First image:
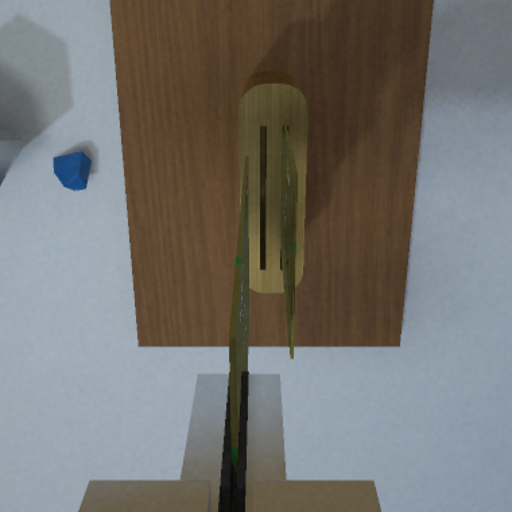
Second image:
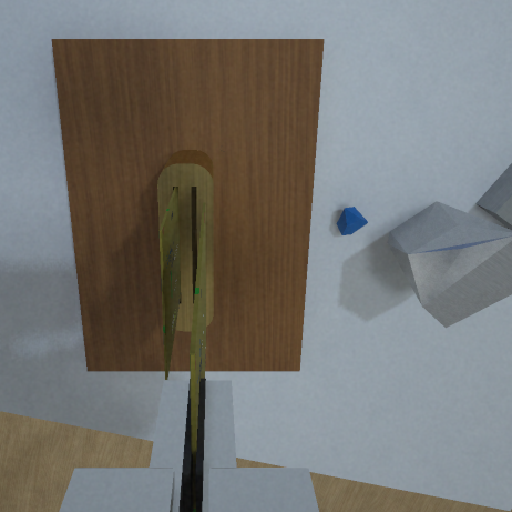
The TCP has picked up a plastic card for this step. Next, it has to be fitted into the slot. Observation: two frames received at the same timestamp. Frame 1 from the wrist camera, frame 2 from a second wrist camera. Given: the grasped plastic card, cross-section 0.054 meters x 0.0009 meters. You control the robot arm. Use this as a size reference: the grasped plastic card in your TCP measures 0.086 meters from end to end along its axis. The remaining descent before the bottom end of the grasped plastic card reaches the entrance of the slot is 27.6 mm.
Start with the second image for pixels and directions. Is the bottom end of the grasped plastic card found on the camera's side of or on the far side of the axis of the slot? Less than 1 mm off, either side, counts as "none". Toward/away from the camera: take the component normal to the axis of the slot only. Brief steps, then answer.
The second image: tip at [204, 271], slot at [194, 247]
The first image: tip at [247, 239], slot at [263, 201]
Let g be the gap along the axis, d the offset away from the second image's camera, and s the offset to the right in the second image
s ≈ 4.9 mm
In the second image it looks 8.4 mm out along the axis: 0.39 g + 0.92 d - 0.03 s = 8.4
In the first image it looks 11.6 mm out along the axis: 0.36 g - 0.93 d - 0.1 s = 11.6
Solving: g = 27.5 mm, d = -2.4 mm
Answer: Camera's side
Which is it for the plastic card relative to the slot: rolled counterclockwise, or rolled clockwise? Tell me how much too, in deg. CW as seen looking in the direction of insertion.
0°
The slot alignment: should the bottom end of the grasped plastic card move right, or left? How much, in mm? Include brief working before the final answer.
Tip at [204, 271], slot at [194, 247]
Gap along the axis ≈ 27.6 mm
Pushed straight in, it lands at [206, 243]
Its miss has a component of 11.1 px right
Scale that way ≈ 2.28 px/mm
Offset = 11.1 / 2.28 = 4.9 mm
Answer: Left, 4.9 mm
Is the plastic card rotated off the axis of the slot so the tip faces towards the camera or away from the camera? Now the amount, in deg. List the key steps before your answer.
Tip at [204, 271]
50 mm back along its center line: [200, 355]
If it were straight, that would be at [200, 355]
The difference has a component of 0.0 px towards the camera
At about 3.27 px/mm, that's 0.0 / 3.27 = 0.0 mm
Its tail end leans asin(0.0 / 50) = 0° that way
Answer: 0°
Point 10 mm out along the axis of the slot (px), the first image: [263, 212]
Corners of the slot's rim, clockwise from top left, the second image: [190, 186], [196, 186], [197, 303], [192, 303]
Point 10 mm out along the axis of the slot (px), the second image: [193, 257]
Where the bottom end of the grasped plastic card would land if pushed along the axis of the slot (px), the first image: [249, 206]
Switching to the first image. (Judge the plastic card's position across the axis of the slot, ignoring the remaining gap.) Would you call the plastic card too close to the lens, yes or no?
No
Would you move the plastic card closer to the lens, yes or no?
Yes
